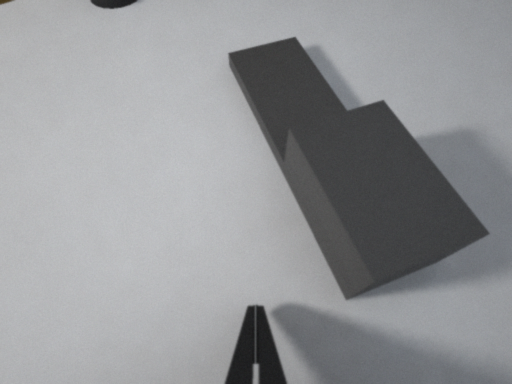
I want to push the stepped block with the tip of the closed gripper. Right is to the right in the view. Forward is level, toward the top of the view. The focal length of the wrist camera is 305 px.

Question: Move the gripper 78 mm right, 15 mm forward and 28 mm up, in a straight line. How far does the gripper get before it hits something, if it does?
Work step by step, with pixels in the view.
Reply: Path of the gripper's tip: (255, 308) to (468, 253)
Height above the table: 7 mm to 35 mm
After 40 mm, a finger hits the stepped block at (357, 281).
Answer: About 40 mm
